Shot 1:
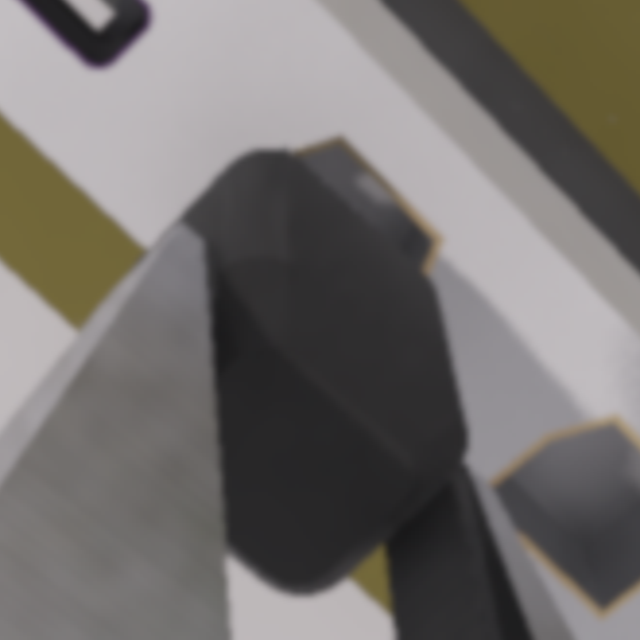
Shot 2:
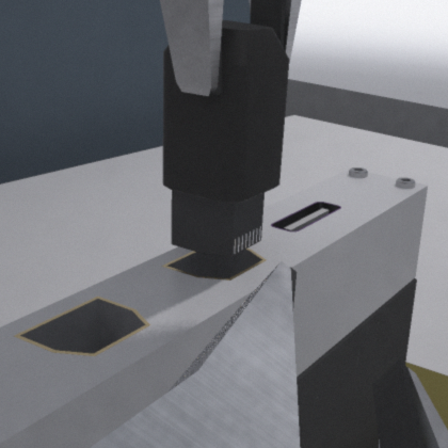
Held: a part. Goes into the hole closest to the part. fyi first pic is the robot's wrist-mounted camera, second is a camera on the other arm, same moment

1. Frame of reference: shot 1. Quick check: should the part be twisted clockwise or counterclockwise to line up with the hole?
clockwise
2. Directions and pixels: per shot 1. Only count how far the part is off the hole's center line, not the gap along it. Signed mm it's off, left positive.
4.3 mm
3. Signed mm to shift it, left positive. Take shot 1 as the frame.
-4.3 mm
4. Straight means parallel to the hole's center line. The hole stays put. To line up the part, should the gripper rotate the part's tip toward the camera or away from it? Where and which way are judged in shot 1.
Rotate the tip 2° toward the camera.
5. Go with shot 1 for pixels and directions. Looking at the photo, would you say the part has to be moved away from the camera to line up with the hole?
Yes
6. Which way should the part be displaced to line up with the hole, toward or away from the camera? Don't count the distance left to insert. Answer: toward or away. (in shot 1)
away
